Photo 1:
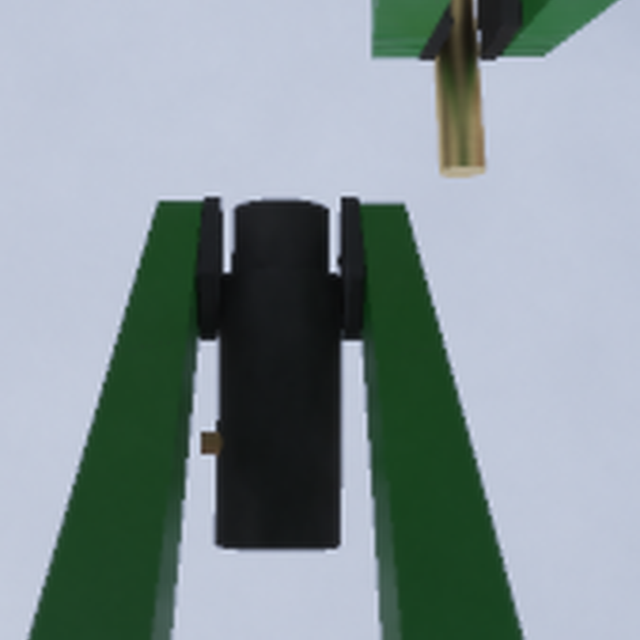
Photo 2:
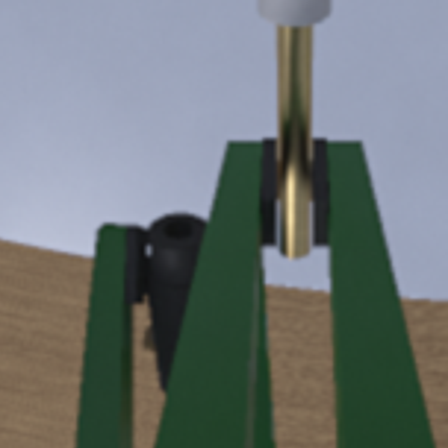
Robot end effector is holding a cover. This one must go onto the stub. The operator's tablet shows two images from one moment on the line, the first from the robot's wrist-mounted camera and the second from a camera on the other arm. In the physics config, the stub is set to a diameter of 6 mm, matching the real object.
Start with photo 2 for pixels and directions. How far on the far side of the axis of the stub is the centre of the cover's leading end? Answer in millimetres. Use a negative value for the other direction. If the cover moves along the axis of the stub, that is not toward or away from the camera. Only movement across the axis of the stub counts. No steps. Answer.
10.8
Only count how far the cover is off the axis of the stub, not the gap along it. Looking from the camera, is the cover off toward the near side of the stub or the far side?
Far side
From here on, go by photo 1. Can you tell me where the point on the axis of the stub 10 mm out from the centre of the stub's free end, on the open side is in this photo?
(466, 250)
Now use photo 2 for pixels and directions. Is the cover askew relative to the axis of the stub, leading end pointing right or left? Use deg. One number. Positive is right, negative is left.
0
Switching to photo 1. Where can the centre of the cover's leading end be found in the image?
(281, 209)
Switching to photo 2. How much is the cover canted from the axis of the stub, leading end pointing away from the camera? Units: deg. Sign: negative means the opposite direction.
0
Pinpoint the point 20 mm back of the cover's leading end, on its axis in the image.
(185, 304)
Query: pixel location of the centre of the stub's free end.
(294, 249)
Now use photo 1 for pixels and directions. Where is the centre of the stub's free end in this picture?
(462, 172)
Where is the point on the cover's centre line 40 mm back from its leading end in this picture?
(278, 517)
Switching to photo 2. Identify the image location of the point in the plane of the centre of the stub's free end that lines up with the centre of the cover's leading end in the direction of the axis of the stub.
(177, 219)
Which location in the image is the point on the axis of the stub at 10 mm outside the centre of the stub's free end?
(294, 289)
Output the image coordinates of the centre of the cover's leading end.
(178, 229)
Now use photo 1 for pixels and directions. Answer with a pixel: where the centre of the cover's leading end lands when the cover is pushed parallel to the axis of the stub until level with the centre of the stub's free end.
(281, 190)
